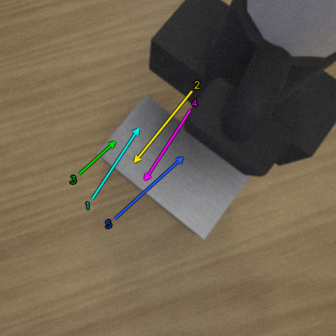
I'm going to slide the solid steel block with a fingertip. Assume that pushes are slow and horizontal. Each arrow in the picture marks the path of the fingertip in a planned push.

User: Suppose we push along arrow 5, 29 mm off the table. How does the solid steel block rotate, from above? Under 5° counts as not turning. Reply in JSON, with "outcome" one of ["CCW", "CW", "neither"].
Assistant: {"outcome": "neither"}
